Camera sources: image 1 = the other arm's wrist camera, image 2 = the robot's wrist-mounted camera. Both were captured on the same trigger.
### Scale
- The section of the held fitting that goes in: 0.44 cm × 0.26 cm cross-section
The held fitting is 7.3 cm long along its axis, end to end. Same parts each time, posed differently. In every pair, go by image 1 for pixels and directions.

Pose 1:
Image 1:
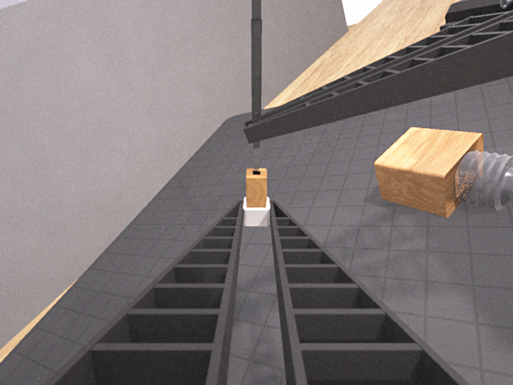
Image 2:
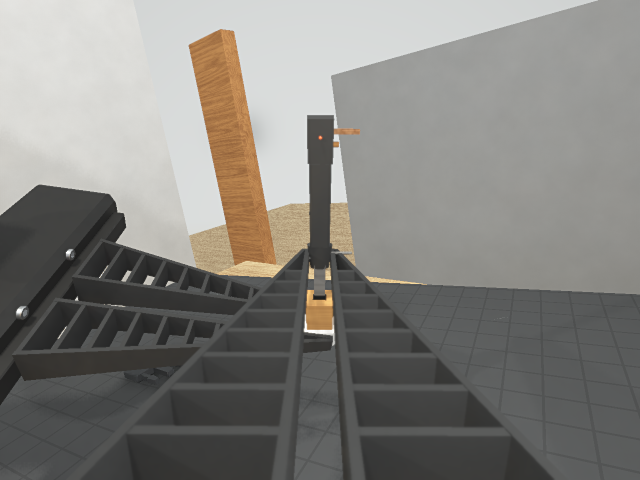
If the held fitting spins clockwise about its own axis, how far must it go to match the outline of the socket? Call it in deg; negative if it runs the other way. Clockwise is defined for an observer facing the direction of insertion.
0

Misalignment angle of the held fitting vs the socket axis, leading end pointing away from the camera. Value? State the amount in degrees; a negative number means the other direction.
0

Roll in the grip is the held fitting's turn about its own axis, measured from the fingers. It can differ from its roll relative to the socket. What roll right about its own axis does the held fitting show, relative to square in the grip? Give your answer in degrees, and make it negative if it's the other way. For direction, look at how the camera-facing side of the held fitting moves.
0

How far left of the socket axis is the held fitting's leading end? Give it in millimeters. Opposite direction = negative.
0.0

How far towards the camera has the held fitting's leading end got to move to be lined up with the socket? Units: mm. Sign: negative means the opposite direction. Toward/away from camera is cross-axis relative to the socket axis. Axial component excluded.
0.0

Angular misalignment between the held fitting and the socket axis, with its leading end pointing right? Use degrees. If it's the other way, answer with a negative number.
0

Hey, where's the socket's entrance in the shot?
(256, 172)

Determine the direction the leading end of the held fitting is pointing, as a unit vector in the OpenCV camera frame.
[0.00, 0.91, 0.42]

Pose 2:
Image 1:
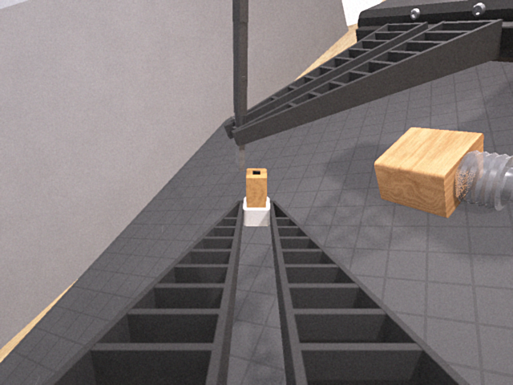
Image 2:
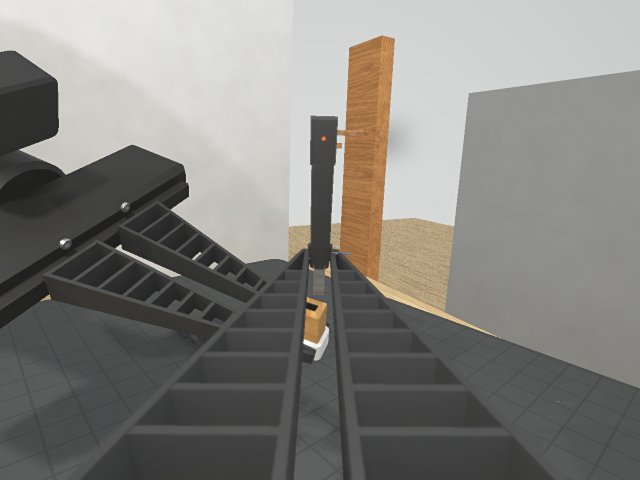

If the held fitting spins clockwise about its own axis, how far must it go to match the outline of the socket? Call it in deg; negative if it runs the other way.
22

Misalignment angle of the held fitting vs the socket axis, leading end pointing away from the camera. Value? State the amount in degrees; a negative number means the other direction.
0

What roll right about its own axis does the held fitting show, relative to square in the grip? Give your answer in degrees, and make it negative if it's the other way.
0

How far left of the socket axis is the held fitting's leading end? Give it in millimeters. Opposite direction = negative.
7.3

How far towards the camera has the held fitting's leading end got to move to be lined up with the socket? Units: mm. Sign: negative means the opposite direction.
0.6

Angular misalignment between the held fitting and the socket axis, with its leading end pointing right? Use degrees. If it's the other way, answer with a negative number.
-1

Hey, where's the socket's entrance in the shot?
(256, 172)

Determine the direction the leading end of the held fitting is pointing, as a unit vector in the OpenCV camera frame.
[-0.02, 0.91, 0.42]

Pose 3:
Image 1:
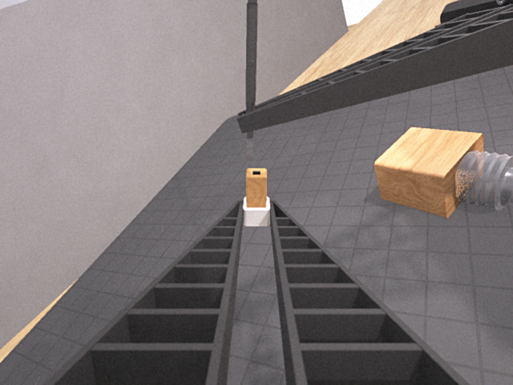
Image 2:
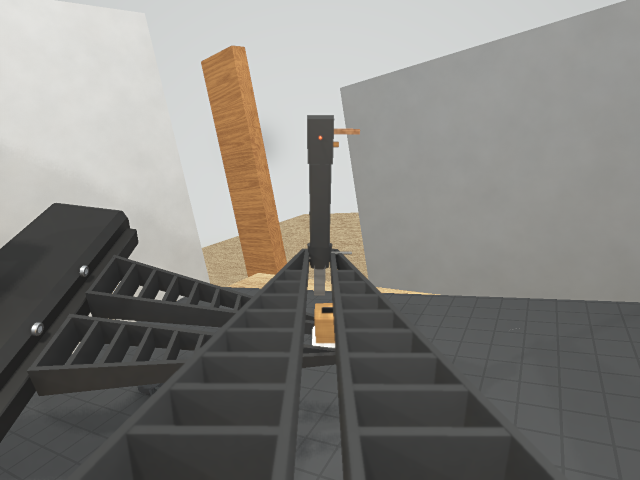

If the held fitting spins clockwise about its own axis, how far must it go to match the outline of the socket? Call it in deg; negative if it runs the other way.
1

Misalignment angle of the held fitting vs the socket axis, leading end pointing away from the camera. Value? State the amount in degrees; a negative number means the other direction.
-2

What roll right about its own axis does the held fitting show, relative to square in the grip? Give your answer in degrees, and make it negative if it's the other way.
0

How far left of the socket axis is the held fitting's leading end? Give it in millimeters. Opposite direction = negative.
3.0

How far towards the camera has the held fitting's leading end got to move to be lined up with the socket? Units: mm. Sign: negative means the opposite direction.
-3.3

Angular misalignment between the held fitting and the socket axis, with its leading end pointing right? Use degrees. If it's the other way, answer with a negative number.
-1

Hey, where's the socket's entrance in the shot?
(256, 172)

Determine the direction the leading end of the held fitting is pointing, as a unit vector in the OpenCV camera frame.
[-0.03, 0.92, 0.39]

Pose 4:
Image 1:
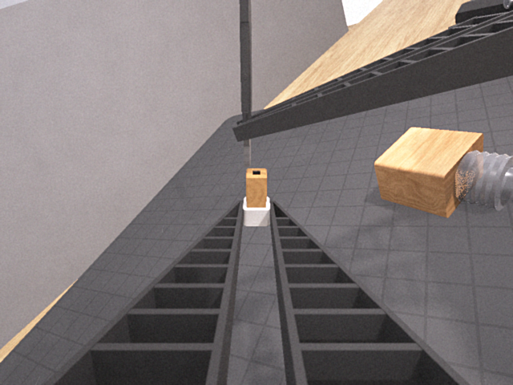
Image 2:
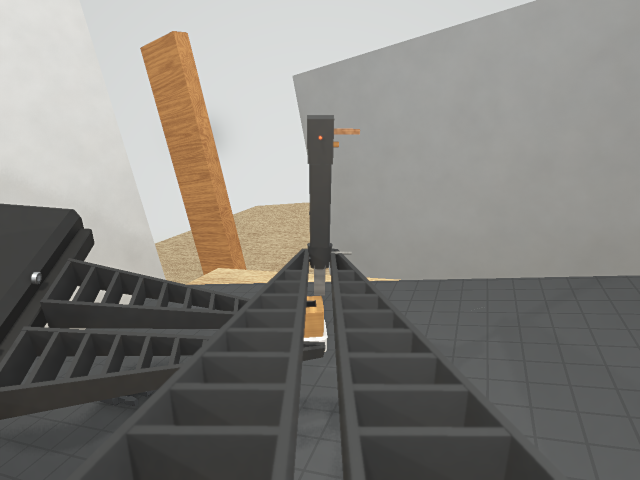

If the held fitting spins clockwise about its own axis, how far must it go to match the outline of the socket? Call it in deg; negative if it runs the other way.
-6

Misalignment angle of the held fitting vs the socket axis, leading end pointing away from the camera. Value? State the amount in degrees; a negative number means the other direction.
0

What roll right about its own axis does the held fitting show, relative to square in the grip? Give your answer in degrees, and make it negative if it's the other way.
0

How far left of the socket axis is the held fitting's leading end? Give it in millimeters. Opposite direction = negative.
4.1

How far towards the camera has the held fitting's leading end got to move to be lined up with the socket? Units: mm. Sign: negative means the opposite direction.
4.6

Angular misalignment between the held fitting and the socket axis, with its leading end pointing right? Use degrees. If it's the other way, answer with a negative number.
0

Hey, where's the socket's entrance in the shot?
(256, 172)

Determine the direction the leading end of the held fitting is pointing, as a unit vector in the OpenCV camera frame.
[0.00, 0.91, 0.42]
